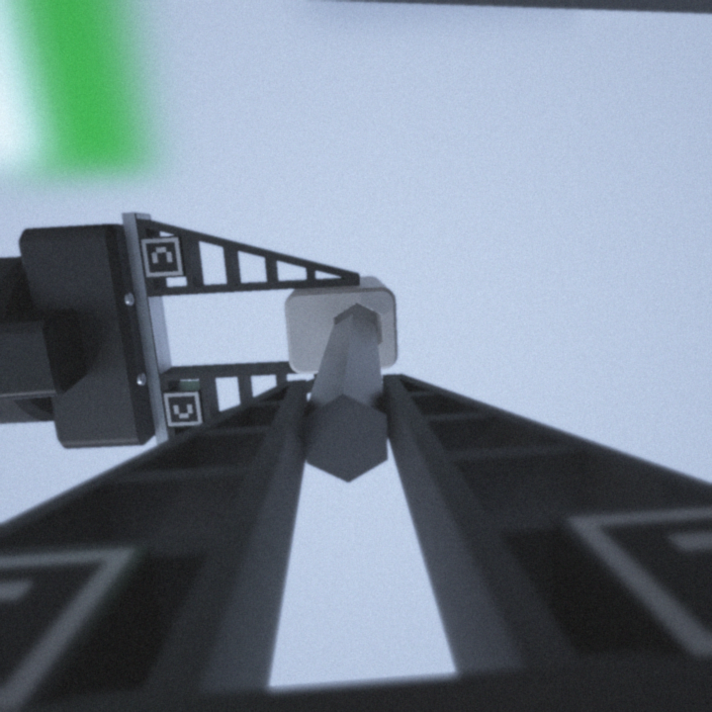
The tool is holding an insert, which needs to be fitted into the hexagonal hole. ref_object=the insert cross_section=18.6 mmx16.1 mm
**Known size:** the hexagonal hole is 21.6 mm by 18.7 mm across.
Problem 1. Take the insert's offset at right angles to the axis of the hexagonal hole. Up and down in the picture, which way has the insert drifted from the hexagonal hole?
Down

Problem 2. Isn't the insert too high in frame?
No

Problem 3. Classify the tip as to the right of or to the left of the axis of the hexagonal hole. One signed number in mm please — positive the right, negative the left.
-2

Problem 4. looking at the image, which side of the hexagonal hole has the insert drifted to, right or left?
left

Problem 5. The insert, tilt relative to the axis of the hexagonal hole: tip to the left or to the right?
Right

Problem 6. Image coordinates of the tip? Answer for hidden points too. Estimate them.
(354, 337)

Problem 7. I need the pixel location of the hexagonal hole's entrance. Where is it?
(358, 329)

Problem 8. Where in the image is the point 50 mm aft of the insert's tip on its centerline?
(351, 372)

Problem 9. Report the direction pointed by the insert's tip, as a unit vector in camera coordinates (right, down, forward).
[0.01, -0.24, 0.97]

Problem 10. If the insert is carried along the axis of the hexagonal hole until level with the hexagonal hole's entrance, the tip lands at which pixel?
(353, 333)

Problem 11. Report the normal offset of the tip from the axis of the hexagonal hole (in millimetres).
2 mm
